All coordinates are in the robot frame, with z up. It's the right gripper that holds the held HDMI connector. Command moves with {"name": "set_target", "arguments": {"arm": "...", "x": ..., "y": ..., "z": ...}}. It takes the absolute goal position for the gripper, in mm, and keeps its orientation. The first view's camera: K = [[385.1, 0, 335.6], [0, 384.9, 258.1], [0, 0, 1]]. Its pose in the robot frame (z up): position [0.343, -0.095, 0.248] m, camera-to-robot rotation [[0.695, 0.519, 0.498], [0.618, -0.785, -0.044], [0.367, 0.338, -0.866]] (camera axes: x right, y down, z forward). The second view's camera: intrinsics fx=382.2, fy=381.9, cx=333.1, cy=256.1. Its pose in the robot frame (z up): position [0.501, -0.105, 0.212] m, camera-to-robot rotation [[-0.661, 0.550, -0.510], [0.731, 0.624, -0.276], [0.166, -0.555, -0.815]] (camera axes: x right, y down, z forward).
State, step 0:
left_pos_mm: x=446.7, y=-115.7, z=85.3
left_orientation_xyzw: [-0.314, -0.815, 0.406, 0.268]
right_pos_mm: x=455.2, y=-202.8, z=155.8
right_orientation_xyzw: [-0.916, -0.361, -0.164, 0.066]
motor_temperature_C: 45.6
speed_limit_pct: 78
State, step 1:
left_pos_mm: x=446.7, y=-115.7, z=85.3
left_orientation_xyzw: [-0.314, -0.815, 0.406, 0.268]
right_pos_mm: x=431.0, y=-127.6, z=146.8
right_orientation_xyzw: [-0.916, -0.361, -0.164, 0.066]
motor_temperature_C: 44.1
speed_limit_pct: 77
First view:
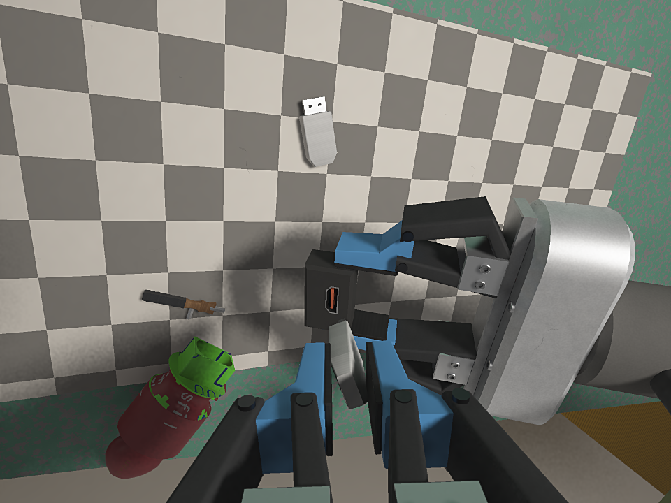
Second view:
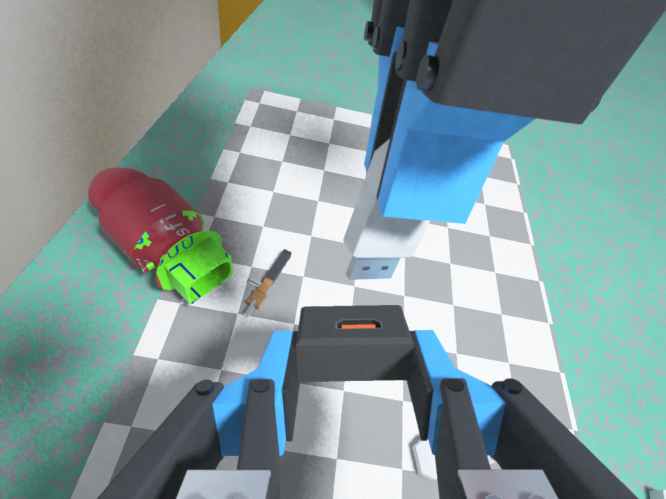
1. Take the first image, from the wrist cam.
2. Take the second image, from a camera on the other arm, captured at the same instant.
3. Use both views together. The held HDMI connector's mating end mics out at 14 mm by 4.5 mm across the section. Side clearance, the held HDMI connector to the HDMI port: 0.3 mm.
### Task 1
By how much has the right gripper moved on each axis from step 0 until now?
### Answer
x=-24.2, y=75.2, z=-9.0
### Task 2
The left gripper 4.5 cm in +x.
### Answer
{"name": "set_target", "arguments": {"arm": "left", "x": 491.7, "y": -115.7, "z": 85.3}}
